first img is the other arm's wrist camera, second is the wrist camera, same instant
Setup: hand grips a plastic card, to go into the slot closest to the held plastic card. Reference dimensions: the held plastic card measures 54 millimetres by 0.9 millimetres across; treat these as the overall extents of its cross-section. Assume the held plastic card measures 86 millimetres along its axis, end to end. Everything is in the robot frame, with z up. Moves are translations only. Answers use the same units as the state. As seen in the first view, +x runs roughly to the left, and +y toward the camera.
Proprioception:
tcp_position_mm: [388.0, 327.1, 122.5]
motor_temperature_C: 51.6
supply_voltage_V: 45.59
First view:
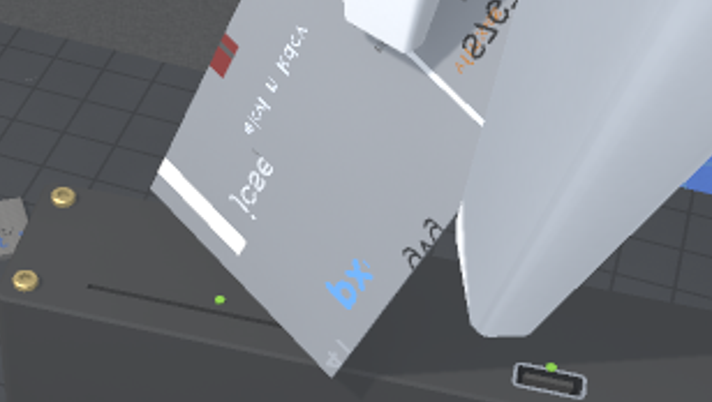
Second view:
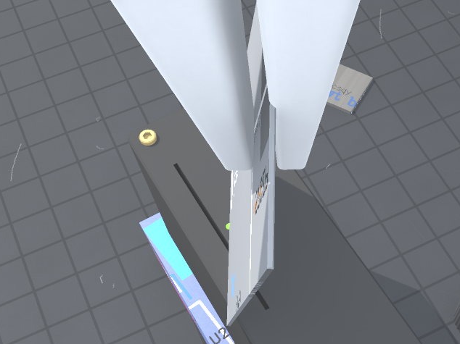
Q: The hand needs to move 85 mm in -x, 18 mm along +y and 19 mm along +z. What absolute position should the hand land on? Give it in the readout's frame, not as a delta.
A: [303.0, 345.1, 141.5]
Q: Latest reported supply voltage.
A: 45.59 V
